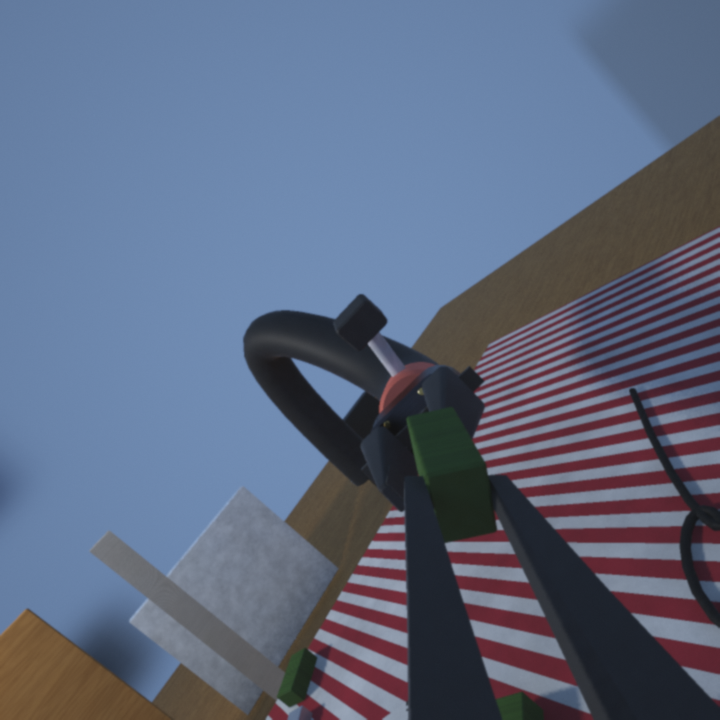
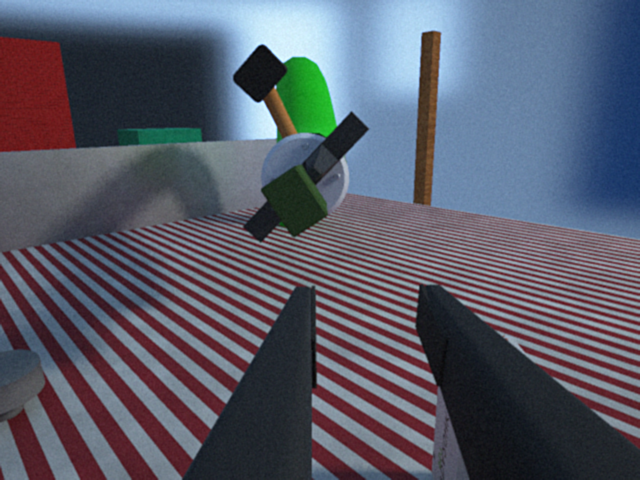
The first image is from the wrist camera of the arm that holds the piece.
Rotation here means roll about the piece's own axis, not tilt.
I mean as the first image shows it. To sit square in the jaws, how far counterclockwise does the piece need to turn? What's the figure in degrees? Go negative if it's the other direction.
-13

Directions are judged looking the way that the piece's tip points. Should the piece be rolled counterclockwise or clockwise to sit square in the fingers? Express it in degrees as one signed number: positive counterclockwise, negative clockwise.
-13
